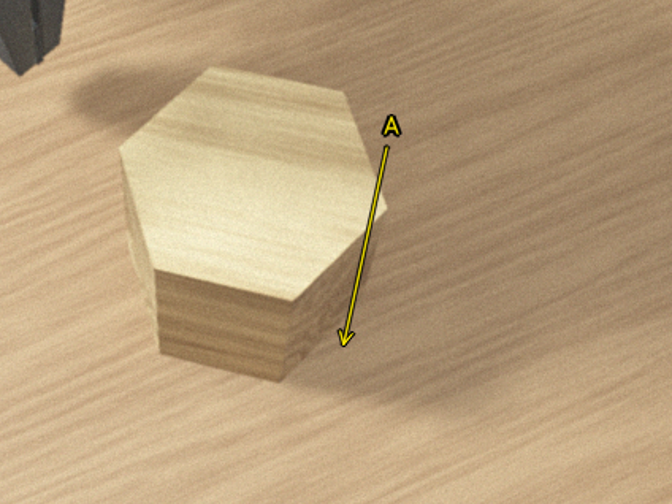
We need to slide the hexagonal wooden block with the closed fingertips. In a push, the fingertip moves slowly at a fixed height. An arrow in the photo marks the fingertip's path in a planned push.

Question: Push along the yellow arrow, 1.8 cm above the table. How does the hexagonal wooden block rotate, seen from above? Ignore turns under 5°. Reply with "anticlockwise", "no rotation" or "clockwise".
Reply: clockwise
